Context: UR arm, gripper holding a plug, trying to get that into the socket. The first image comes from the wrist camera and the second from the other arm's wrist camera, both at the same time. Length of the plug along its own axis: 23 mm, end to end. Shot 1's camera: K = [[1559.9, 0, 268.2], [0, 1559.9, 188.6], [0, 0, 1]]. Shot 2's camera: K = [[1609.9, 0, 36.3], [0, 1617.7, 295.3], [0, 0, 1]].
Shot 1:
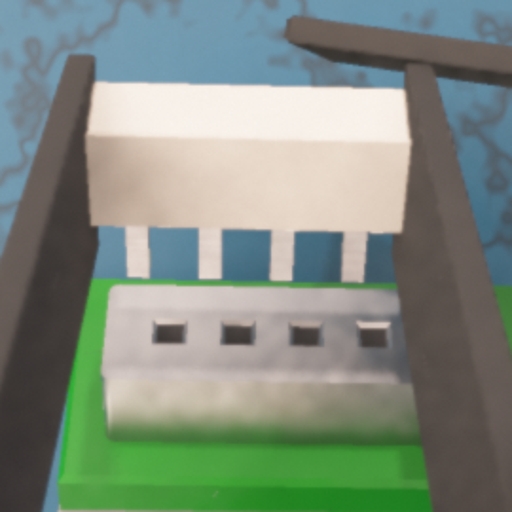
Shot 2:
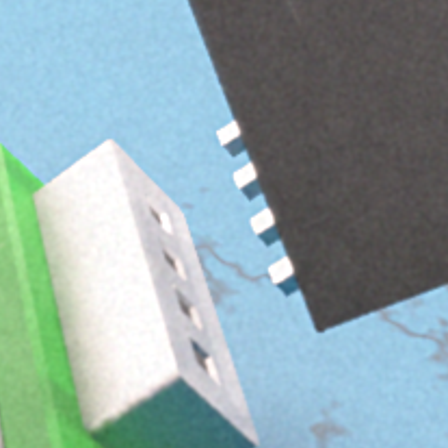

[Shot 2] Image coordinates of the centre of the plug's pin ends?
[250, 210]
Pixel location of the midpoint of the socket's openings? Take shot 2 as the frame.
[180, 283]
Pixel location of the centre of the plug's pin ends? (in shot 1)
[245, 272]
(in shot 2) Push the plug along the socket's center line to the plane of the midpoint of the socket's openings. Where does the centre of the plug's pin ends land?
[172, 262]
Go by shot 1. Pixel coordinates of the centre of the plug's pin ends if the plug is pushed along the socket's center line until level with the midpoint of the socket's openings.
[244, 334]
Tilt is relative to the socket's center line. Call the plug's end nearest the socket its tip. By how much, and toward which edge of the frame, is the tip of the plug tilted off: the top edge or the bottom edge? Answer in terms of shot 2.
1.7° toward the top edge
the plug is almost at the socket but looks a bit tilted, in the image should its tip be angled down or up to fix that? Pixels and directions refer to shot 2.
its tip should be angled down.
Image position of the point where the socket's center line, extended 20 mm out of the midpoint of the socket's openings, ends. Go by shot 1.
[277, 207]
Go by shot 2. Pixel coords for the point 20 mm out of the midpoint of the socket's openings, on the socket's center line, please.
[337, 178]
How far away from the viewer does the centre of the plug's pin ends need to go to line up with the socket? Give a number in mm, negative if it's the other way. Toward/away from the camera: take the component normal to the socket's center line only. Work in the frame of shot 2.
-2.4
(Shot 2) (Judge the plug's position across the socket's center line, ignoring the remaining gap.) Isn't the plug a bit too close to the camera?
No
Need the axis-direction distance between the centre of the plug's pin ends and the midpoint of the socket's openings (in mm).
10.2
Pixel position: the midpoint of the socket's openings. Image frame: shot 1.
[272, 333]
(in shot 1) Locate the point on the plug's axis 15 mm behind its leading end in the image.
[247, 168]
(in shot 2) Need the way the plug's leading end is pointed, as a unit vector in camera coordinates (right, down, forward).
[-0.80, 0.52, 0.30]
